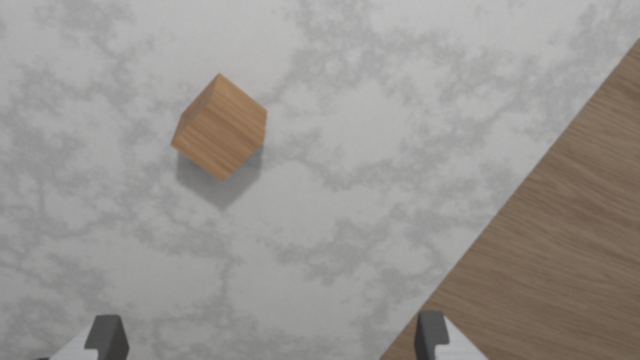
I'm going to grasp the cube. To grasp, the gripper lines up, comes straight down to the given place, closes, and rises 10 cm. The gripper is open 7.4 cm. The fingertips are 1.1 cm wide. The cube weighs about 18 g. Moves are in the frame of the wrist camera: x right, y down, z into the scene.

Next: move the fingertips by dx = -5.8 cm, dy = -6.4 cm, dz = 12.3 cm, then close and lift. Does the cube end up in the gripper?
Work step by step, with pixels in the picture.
Open fingertips: (94, 127) and (250, 126)
Their height above the table: 1.9 cm
Way in: a finger hits the cube at (250, 148).
Answer: No

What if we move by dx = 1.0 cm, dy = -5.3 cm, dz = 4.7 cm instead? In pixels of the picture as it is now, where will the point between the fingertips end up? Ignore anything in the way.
(313, 137)

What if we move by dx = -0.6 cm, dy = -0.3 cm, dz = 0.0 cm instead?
(248, 317)

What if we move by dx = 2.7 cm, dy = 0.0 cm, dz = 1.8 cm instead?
(369, 313)

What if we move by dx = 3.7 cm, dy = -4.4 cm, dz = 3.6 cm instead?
(397, 161)

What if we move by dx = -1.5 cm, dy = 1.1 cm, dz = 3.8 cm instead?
(236, 331)

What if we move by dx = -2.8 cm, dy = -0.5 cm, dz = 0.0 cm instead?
(162, 311)
